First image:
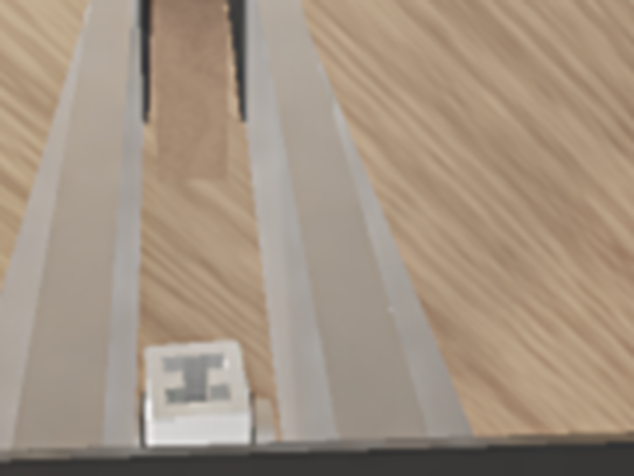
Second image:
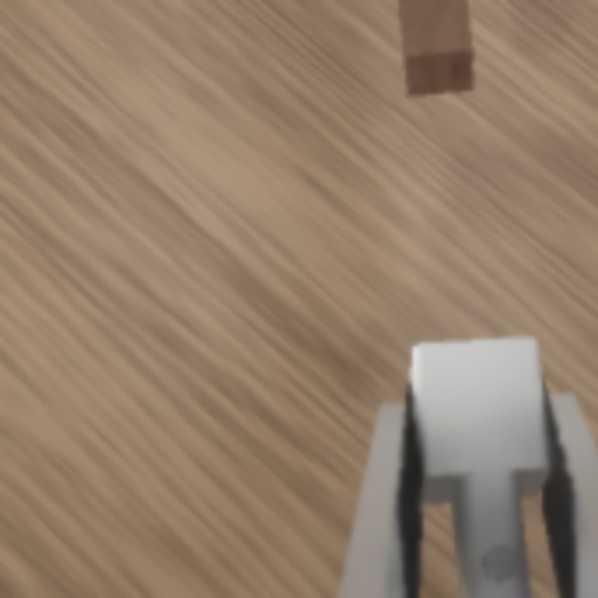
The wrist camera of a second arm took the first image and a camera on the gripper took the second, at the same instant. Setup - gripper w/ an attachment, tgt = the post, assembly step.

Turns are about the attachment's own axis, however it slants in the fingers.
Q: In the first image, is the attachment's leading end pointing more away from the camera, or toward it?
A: Toward
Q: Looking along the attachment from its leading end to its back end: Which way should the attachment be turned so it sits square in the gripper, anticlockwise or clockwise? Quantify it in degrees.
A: 4.5° clockwise
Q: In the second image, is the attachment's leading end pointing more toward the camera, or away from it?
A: Away
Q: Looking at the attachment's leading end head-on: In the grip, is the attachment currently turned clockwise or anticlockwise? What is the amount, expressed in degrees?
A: 4.5° anticlockwise
